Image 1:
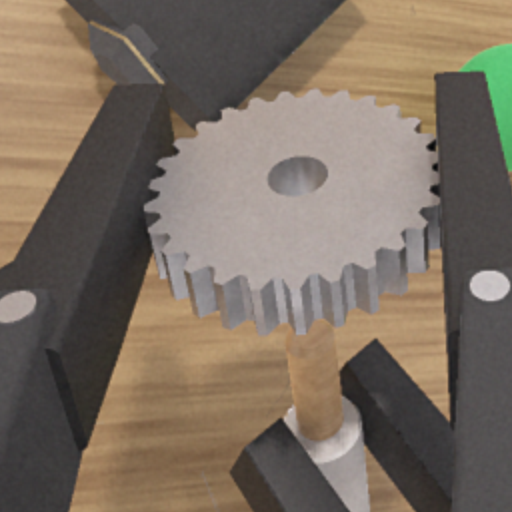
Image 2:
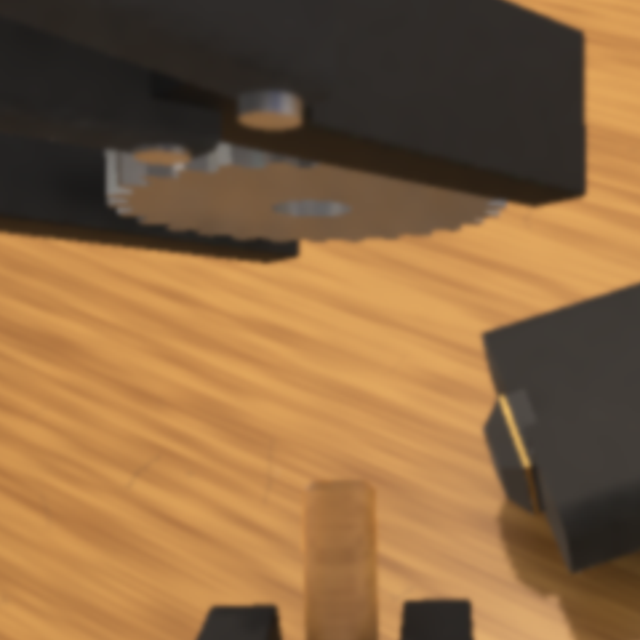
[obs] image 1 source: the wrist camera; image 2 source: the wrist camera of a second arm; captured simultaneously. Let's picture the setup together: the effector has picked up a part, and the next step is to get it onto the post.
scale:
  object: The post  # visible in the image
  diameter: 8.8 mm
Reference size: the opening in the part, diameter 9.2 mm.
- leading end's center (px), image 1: (303, 218)
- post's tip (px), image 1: (309, 334)
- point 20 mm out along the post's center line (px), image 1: (298, 250)
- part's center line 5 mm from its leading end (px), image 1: (299, 194)
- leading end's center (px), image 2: (312, 208)
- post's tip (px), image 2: (339, 480)
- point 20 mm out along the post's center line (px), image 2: (336, 314)
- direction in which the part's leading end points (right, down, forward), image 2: [0.02, 1.00, 0.02]
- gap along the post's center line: 32 mm
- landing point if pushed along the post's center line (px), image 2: (317, 481)
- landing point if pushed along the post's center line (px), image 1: (319, 356)

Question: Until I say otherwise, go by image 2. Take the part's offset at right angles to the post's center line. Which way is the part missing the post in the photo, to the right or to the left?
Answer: It's missing it to the left.

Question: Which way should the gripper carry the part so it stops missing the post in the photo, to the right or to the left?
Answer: It should carry it to the right.

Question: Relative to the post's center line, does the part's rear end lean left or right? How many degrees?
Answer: 0 deg

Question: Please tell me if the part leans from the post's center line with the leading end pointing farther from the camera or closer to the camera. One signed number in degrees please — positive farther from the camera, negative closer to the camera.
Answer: 0

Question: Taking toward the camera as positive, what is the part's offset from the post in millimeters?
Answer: 5 mm

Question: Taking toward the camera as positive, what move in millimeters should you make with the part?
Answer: -5 mm
